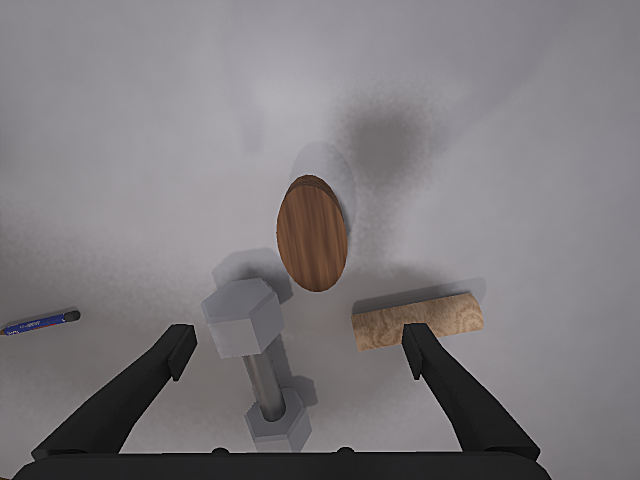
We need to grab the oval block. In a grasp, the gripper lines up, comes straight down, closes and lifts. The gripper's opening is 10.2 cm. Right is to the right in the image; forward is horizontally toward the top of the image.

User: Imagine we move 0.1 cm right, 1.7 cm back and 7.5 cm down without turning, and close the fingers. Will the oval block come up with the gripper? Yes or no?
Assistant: No

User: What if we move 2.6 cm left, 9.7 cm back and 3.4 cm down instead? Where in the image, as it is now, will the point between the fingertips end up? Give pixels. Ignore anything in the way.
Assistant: (271, 404)

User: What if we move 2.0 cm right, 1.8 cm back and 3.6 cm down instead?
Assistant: (335, 316)
